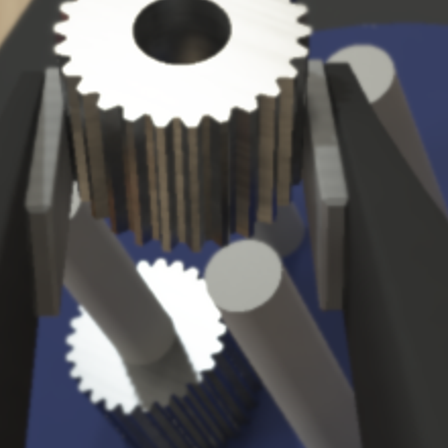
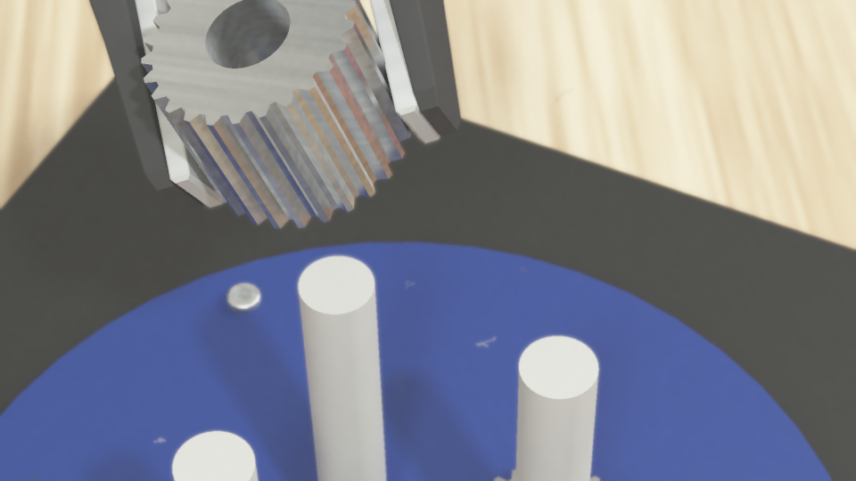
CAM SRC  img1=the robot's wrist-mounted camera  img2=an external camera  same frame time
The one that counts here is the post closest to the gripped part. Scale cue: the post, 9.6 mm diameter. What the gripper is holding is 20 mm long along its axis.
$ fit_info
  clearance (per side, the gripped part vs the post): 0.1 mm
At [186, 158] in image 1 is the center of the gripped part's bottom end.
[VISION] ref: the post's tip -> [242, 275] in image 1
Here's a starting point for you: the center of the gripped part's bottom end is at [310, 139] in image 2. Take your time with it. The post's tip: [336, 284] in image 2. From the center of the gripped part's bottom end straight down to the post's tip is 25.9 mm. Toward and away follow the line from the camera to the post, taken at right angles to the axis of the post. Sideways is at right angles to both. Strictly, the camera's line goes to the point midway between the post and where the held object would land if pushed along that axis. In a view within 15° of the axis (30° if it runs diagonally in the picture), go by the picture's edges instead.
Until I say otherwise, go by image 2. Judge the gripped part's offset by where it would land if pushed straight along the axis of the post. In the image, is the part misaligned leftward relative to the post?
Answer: Yes

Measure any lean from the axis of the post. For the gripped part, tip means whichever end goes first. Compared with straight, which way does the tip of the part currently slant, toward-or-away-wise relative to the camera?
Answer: Away from the camera

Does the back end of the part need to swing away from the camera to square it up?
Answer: Yes

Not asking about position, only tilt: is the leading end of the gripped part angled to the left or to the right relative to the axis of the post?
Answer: right

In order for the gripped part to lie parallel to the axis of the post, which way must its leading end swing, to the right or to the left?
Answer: left

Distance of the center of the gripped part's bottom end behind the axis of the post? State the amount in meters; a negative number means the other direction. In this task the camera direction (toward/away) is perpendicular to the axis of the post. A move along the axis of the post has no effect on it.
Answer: 0.0002

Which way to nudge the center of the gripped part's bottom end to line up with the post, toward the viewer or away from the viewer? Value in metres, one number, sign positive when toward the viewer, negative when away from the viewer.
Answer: 0.0002
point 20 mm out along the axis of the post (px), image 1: [189, 187]
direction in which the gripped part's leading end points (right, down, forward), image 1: [0.06, 0.67, 0.74]
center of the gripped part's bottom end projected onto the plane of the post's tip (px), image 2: [323, 284]
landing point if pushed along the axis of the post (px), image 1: [255, 275]

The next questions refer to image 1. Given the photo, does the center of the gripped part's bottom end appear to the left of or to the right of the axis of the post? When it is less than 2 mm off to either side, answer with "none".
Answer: none

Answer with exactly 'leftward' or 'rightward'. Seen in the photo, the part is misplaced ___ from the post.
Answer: rightward

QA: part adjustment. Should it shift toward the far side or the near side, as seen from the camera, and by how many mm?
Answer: Far side, 0.9 mm

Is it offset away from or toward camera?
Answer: Toward
